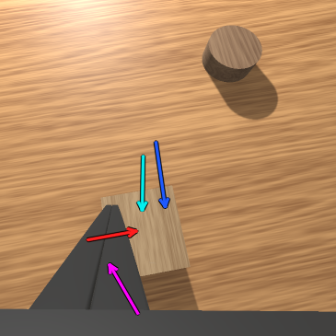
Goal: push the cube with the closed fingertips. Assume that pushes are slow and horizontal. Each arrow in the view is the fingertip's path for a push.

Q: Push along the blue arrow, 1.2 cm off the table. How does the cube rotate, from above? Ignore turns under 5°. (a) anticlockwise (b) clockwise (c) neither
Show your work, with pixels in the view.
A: The push goes from [155, 142] to [165, 206].
In the view, it goes mostly down.
The center of mass is at [141, 229].
The push's line passes right of the center of mass.
Pushing down, right of the center of mass, turns it clockwise.
Answer: b
